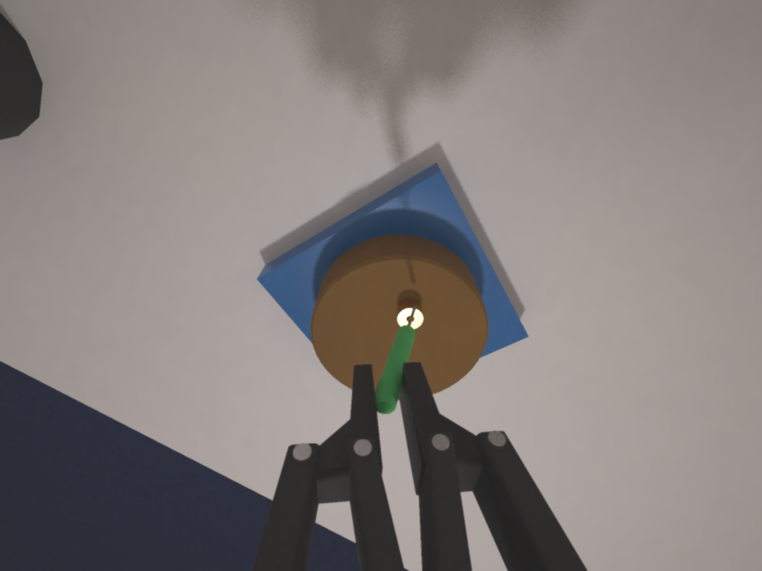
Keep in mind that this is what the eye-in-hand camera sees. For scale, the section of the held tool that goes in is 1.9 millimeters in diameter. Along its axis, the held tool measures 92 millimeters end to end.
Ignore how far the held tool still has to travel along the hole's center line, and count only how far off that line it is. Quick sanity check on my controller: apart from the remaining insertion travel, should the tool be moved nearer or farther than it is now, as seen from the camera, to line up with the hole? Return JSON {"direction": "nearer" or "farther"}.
{"direction": "farther"}
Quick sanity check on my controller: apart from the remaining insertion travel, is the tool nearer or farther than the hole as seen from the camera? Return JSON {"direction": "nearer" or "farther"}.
{"direction": "nearer"}
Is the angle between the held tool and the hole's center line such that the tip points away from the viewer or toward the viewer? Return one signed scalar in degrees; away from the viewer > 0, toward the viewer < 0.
14
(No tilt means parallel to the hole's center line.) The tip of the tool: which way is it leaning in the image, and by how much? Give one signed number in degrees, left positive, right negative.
-8°
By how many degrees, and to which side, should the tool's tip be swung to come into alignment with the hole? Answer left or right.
8 degrees, left
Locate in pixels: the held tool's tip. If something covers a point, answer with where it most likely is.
[415, 306]
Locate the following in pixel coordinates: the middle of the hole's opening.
[410, 319]
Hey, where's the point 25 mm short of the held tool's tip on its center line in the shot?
[409, 323]
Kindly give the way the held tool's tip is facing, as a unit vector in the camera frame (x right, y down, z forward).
[0.19, -0.28, 0.94]
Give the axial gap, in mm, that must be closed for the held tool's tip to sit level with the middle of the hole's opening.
1 mm
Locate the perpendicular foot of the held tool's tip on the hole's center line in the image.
[410, 320]
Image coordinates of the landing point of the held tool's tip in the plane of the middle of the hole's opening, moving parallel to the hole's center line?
[415, 304]
